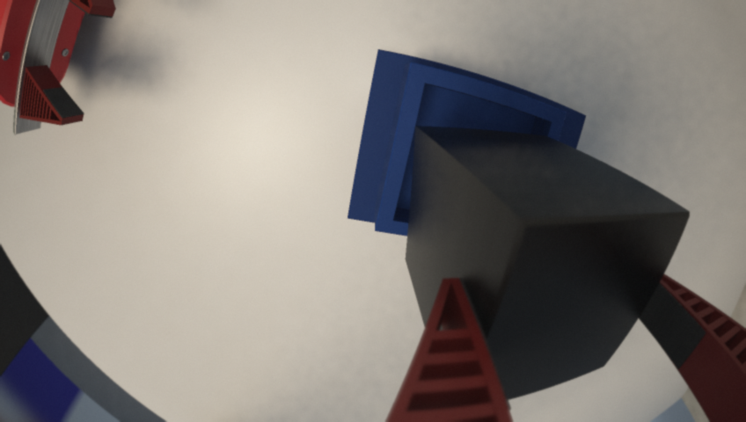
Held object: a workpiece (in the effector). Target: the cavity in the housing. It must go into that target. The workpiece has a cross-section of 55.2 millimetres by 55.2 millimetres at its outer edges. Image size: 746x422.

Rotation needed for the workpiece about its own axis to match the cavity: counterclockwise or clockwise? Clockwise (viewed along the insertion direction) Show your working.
Across its leading end, its midline runs from (466, 253) to (486, 131)
Matched to the cavity, that would run from (456, 253) to (496, 133)
So it's rolled about 10° counterclockwise
Answer: Clockwise
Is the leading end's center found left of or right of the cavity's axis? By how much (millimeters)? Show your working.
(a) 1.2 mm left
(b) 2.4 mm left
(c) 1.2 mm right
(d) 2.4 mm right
Leading end at (477, 197), cavity at (475, 170)
Gap along the axis ≈ 11.6 mm
Pushed straight in, it lands at (468, 187)
Its miss has a component of 5.2 px left
Scale that way ≈ 2.16 px/mm
Offset = 5.2 / 2.16 = 2.4 mm
Answer: b
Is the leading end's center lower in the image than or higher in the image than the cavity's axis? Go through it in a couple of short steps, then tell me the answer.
Leading end at (477, 197), cavity at (475, 170)
Gap along the axis ≈ 11.6 mm
Pushed straight in, it lands at (468, 187)
Its miss has a component of 17.6 px down in the image
Scale that way ≈ 2.21 px/mm
Offset = 17.6 / 2.21 = 8.0 mm
Answer: Lower
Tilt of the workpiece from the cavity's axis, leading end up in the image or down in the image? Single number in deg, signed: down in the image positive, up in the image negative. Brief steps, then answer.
Leading end at (477, 197)
50 mm back along its center line: (543, 274)
If it were straight, that would be at (533, 272)
The difference has a component of 2.7 px down in the image
At about 3.22 px/mm, that's 2.7 / 3.22 = 0.8 mm
Its back end leans asin(0.8 / 50) = 1° that way, so its leading end points up in the image
Answer: -1
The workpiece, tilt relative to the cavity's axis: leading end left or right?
Left
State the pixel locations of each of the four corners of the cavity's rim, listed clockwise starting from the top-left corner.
(424, 82), (551, 122), (510, 239), (392, 220)
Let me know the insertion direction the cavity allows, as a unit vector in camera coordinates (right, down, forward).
[0.00, -0.43, 0.90]
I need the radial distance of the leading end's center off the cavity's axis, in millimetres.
8.3
